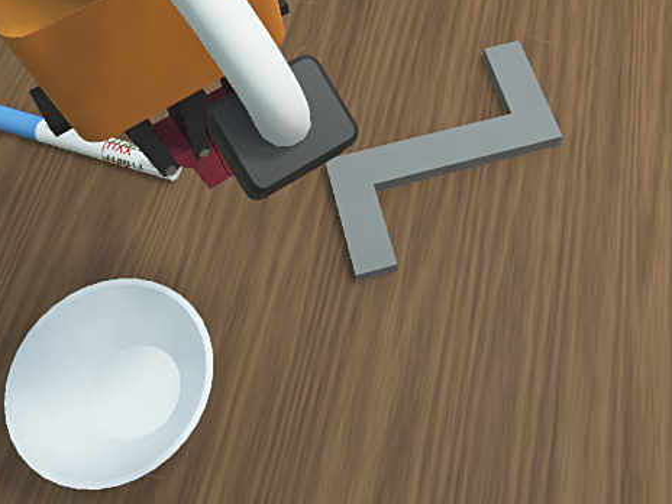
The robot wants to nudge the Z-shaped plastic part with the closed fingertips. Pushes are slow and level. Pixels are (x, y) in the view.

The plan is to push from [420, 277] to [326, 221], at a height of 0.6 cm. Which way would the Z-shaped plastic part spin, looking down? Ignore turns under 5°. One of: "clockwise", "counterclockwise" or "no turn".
clockwise
